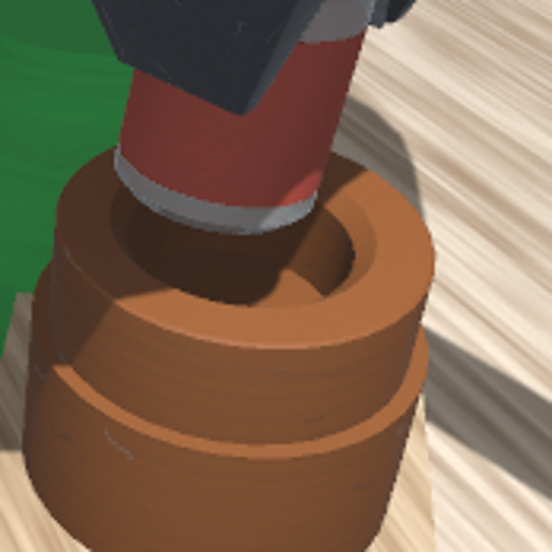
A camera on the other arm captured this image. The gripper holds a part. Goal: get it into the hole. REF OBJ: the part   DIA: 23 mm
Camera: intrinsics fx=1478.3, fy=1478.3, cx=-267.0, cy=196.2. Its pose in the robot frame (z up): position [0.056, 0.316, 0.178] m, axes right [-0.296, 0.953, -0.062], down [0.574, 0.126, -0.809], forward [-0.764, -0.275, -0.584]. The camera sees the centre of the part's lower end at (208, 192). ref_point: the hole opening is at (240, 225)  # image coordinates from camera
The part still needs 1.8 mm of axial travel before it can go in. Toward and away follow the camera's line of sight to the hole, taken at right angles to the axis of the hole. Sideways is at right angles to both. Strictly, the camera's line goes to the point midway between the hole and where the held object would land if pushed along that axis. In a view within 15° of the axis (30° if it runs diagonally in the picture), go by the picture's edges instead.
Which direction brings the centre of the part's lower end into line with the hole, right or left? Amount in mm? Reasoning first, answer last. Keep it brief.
Bottom at (208, 192), hole at (240, 225)
Gap along the axis ≈ 1.8 mm
Pushed straight in, it lands at (207, 205)
Its miss has a component of 36.1 px left
Scale that way ≈ 8.88 px/mm
Offset = 36.1 / 8.88 = 4.1 mm
Final answer: right, 4.1 mm
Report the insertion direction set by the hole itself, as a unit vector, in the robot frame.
[0.00, 0.00, -1.00]
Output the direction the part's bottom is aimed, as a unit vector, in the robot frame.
[0.14, -0.09, -0.99]
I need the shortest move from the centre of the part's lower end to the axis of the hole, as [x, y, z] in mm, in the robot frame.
[3.3, 3.9, 0.0]
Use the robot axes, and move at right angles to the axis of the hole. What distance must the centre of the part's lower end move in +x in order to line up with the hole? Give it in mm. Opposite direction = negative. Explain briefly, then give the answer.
Move right ≈ 4.1 mm, along [0.05, 1.00, 0.00]
Move away from the camera ≈ -3.1 mm, along [-1.00, 0.05, 0.00]
x: 4.1 × 0.05 + -3.1 × -1.0 = 3.3 mm
Final answer: 3.3
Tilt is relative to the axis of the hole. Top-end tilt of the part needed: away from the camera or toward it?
The top end needs tilting 9° toward the camera.
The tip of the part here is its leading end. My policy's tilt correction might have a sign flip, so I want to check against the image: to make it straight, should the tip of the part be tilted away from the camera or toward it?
The tip should be tilted away from the camera.
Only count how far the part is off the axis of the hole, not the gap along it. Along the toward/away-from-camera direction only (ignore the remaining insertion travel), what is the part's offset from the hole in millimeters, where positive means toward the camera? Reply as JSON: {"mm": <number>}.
{"mm": -3.1}
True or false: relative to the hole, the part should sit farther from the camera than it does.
False
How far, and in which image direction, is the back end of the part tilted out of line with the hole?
5° to the right
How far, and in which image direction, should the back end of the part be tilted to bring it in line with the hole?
5° to the left
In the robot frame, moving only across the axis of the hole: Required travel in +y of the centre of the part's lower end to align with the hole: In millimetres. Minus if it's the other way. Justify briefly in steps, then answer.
Move right ≈ 4.1 mm, along [0.05, 1.00, 0.00]
Move away from the camera ≈ -3.1 mm, along [-1.00, 0.05, 0.00]
y: 4.1 × 1.0 + -3.1 × 0.05 = 3.9 mm
Final answer: 3.9
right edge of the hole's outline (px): (358, 243)
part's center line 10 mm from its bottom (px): (228, 117)
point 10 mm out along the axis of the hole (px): (252, 155)
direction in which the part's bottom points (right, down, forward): [-0.07, 0.87, 0.49]
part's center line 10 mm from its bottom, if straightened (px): (219, 122)
